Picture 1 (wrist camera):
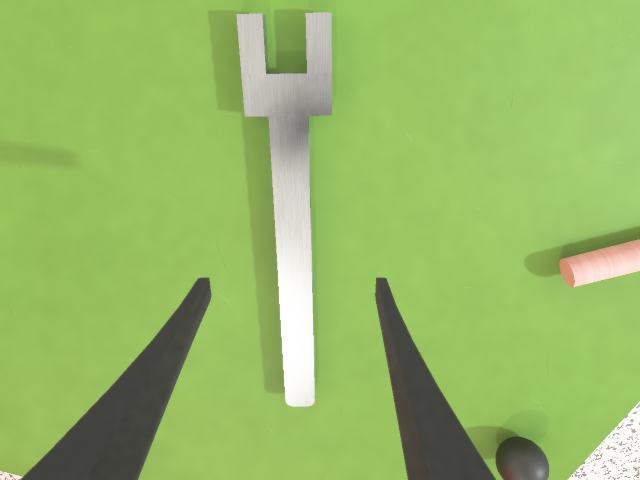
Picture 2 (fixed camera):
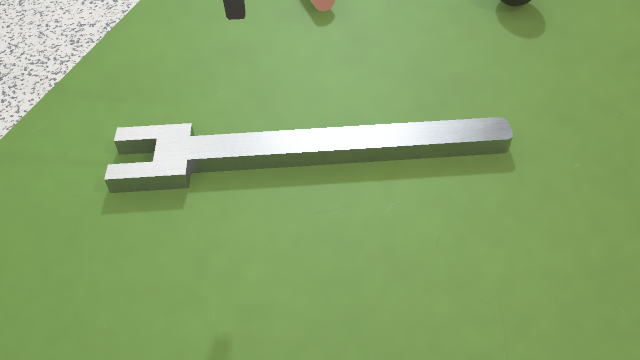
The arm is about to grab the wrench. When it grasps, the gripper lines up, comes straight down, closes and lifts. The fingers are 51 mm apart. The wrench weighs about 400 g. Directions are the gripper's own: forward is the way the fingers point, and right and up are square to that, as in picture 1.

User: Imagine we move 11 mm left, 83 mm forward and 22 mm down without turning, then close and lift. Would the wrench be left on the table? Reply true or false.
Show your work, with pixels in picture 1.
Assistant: Open fingertips: [234, 242] and [334, 241]
Their height above the table: 19 mm
Way in: clear.
Between the pads: nothing. They close 9 mm short of it.
Answer: true

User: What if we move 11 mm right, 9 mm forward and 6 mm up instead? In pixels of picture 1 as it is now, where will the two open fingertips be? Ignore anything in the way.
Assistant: [248, 256] and [406, 256]

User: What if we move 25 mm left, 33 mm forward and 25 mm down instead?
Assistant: [175, 297] and [301, 297]

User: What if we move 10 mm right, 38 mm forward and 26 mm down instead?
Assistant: [263, 294] and [386, 294]

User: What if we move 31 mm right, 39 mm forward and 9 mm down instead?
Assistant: [315, 256] and [442, 256]

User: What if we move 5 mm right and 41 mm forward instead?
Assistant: [248, 234] and [376, 234]

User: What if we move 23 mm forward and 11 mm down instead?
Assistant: [229, 282] and [367, 282]

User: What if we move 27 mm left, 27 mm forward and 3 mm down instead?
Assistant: [155, 257] and [293, 257]
